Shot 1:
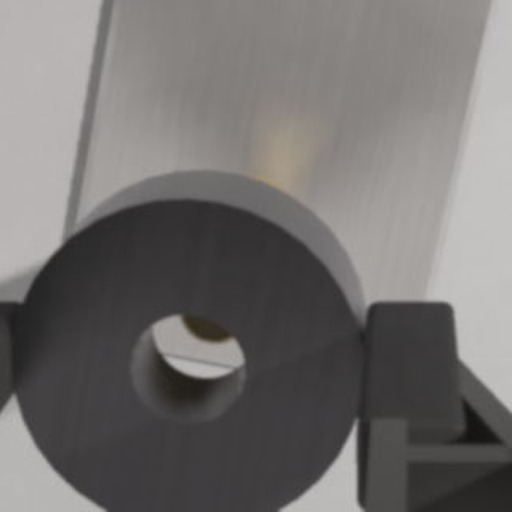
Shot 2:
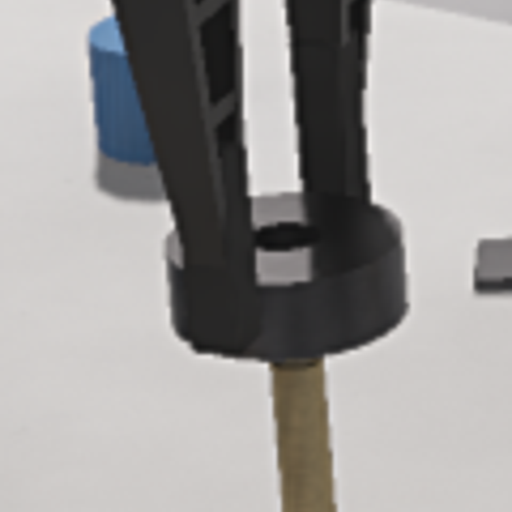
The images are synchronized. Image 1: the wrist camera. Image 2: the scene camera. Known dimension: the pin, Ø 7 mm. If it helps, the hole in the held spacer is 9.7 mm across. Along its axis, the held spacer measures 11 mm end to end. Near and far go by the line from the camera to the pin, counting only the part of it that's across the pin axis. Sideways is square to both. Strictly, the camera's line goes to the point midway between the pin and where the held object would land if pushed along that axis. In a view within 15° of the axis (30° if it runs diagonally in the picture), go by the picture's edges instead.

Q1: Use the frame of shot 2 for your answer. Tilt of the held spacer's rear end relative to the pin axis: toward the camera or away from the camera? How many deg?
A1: 0.1° toward
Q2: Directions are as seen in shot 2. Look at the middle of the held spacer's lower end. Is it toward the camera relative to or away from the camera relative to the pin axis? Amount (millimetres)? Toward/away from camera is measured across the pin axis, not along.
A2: 0.2 mm away
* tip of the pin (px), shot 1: (213, 311)
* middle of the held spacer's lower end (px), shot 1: (205, 327)
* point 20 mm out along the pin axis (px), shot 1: (181, 391)
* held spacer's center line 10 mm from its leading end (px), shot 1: (188, 367)
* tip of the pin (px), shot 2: (296, 355)
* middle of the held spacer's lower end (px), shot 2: (289, 314)
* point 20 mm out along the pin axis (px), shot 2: (284, 208)
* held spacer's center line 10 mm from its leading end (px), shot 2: (283, 241)
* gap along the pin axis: 5.6 mm
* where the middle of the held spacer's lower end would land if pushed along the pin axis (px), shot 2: (293, 355)
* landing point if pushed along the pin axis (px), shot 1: (213, 307)
